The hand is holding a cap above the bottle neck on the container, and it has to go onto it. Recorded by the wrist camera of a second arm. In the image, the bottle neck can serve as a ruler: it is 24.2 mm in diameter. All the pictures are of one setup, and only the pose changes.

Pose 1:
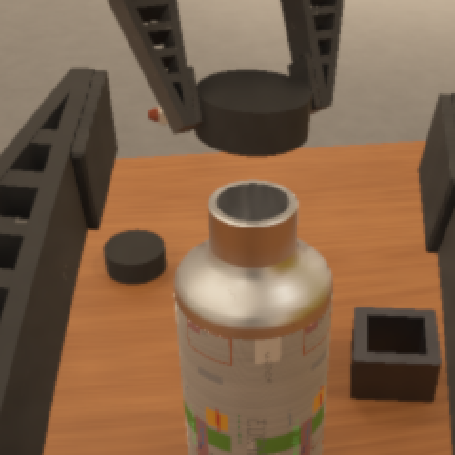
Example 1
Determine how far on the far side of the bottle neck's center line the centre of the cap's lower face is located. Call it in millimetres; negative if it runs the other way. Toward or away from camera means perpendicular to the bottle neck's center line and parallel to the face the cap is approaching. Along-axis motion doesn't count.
3.1

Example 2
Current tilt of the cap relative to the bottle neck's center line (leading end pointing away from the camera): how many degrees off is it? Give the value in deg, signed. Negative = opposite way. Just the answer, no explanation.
-1

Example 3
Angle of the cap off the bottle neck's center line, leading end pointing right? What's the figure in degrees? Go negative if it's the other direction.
-3

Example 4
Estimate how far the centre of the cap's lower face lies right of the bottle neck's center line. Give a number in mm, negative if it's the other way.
-0.3

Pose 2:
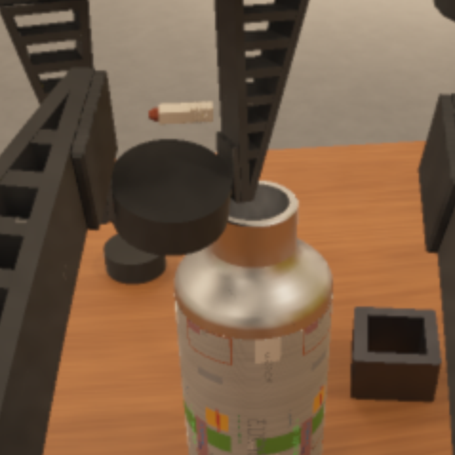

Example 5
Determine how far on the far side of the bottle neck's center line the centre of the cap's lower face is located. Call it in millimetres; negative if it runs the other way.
-12.0

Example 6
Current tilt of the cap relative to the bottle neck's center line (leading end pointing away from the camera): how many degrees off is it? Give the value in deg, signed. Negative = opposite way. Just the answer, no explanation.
14

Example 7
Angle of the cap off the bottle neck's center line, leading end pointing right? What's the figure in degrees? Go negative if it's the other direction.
-5

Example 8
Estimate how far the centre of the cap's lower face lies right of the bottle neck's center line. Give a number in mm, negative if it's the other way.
-21.7

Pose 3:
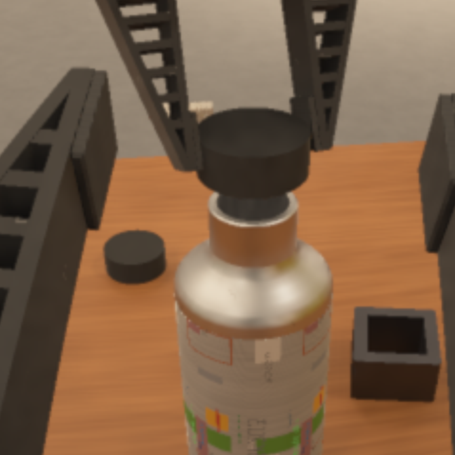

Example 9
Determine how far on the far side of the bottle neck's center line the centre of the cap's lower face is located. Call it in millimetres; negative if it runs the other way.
0.0

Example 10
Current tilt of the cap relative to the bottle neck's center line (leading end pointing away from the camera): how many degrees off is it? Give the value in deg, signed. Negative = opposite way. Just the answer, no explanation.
0

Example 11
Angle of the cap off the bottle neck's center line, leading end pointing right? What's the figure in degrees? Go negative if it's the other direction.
0

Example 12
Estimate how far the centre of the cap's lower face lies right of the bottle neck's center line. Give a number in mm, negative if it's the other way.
0.0
